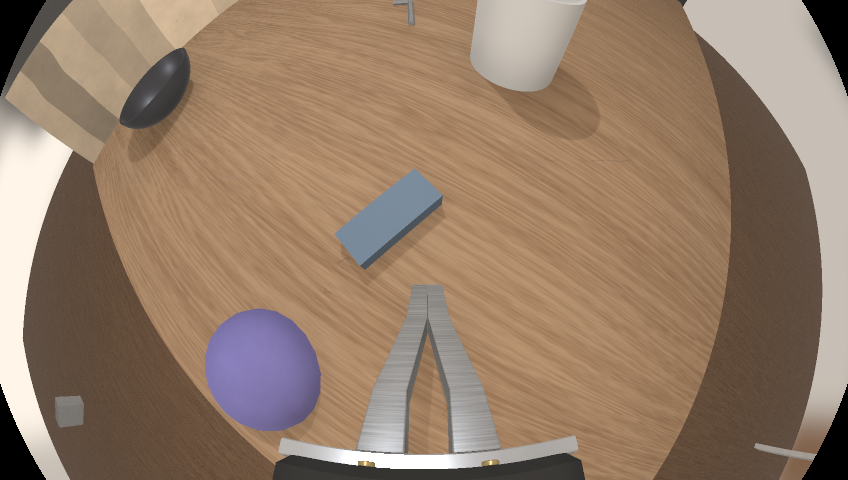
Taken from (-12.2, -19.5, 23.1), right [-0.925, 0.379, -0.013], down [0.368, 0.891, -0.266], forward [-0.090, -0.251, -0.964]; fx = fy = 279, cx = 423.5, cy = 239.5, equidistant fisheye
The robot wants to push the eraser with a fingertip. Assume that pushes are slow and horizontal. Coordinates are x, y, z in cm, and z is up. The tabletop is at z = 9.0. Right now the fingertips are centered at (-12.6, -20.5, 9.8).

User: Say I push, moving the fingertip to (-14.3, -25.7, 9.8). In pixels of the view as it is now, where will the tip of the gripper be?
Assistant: (420, 188)

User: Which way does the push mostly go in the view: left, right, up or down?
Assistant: up

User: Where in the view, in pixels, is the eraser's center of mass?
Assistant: (389, 218)

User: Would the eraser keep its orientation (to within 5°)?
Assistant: No

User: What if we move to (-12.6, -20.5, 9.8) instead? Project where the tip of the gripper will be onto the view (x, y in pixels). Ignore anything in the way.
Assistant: (427, 292)
